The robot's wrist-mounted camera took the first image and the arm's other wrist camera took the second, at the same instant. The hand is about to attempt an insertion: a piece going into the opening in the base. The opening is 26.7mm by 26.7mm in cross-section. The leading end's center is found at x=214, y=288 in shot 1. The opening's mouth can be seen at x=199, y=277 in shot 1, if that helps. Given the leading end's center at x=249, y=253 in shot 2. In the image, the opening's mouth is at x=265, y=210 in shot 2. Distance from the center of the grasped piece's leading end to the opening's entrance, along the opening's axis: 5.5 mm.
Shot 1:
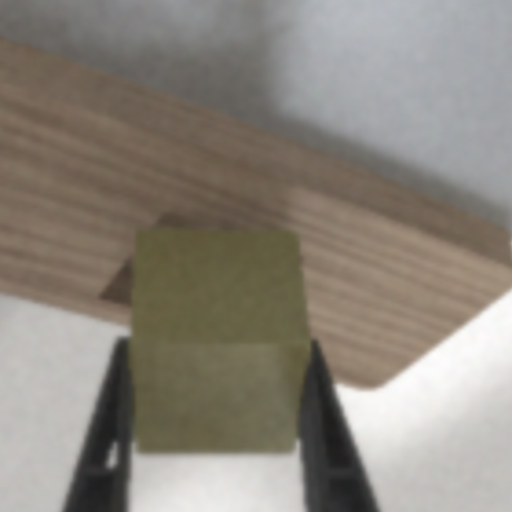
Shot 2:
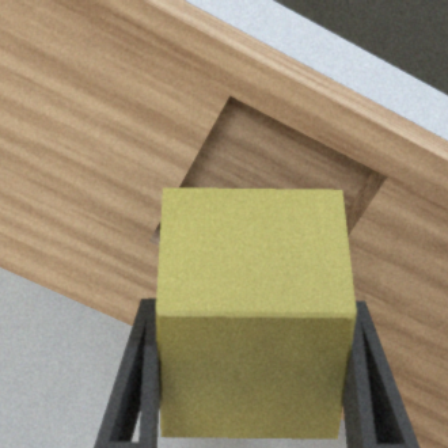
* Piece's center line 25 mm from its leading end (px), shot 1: x=217, y=399
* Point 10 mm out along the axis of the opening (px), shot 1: x=200, y=326
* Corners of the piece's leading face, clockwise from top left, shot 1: x=139, y=229, x=294, y=231, x=282, y=342, x=142, y=340
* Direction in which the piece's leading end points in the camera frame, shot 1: [0.00, -0.74, 0.67]
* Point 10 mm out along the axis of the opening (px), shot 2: x=266, y=240
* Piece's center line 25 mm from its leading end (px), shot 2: x=252, y=377
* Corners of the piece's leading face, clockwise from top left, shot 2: x=166, y=188, x=338, y=190, x=324, y=312, x=169, y=311
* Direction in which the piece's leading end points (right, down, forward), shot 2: [0.00, -0.74, 0.67]
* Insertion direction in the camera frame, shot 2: [0.02, -0.57, 0.82]
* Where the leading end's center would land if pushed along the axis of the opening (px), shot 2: x=249, y=236
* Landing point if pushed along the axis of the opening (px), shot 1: x=213, y=261
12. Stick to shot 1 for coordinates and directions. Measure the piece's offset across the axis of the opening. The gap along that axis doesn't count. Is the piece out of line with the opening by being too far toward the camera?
Yes
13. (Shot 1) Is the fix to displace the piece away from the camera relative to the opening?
Yes
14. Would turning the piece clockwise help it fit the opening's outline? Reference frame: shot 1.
Yes.
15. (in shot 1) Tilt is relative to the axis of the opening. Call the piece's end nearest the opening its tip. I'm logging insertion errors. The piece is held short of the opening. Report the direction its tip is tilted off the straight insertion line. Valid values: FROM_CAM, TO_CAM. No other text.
FROM_CAM
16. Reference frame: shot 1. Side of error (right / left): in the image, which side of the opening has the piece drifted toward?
Right
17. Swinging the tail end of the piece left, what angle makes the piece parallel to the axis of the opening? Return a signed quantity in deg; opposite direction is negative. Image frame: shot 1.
0
